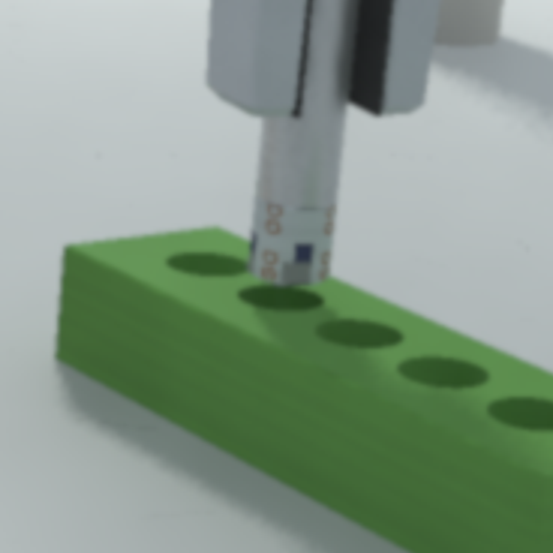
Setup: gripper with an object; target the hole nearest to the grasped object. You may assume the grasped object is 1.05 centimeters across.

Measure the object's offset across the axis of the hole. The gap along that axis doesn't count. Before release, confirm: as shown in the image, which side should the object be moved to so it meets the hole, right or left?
Left
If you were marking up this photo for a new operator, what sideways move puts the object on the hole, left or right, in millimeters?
Left, 0.7 mm
